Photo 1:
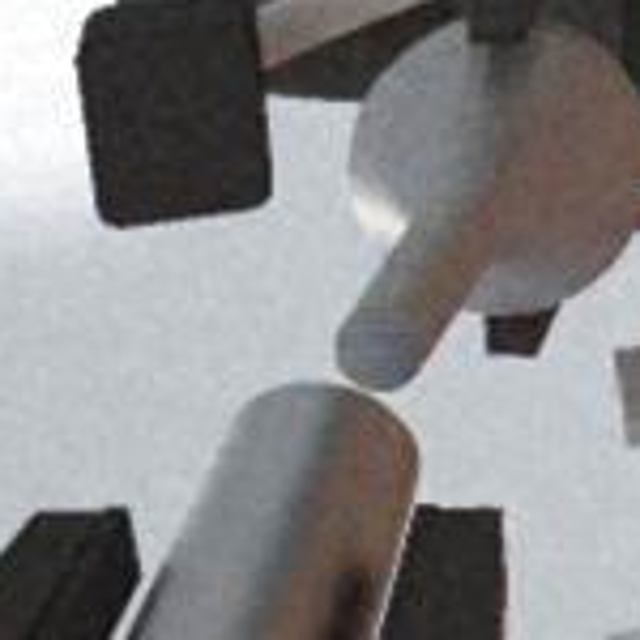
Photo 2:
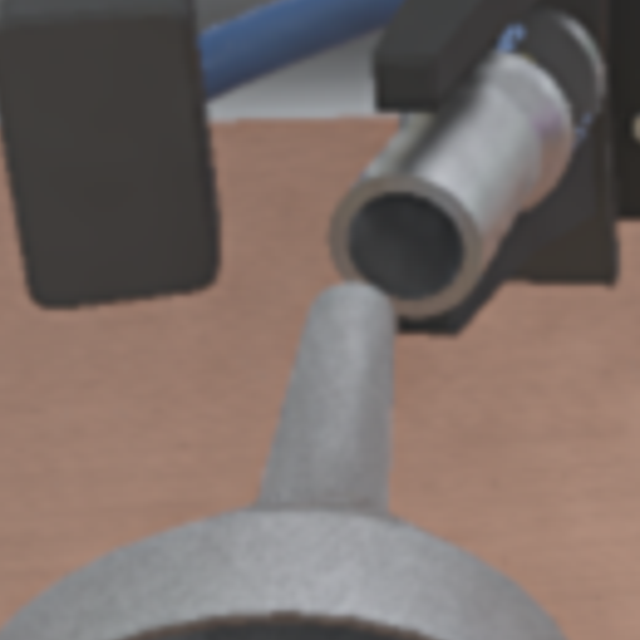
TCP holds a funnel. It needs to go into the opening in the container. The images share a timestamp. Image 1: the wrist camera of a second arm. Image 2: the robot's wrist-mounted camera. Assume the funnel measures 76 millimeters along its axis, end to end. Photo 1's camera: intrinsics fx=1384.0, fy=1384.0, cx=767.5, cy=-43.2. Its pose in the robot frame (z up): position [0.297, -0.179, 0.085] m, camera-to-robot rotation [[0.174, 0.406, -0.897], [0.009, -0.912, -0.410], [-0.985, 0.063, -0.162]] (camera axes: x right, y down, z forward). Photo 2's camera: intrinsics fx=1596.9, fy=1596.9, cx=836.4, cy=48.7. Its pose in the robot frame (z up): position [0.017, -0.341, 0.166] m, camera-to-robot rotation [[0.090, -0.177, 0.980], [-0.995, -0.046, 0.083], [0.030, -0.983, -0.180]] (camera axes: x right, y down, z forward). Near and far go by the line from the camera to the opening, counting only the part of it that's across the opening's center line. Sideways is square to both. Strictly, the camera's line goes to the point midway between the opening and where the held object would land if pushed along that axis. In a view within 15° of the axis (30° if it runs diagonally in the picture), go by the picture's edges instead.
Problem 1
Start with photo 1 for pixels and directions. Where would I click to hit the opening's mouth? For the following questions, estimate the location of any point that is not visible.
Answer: (322, 461)
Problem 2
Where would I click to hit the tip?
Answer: (379, 349)
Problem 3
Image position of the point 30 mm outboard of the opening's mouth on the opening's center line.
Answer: (393, 273)
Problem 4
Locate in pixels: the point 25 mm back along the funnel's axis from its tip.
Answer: (435, 266)
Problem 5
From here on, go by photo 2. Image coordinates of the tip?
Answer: (351, 321)
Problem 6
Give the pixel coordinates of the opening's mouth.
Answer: (405, 246)
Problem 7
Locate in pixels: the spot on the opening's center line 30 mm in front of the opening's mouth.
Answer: (311, 378)
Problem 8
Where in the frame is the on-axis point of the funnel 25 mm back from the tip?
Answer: (331, 451)
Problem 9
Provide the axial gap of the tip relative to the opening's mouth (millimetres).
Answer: 14
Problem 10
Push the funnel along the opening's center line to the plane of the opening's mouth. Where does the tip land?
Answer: (392, 263)
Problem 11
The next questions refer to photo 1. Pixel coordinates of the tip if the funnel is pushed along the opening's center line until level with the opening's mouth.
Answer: (344, 446)
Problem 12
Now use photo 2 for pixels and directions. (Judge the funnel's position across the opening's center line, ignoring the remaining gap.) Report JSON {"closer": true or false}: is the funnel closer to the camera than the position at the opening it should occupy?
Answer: {"closer": false}
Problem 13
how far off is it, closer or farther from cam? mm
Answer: farther, 3 mm
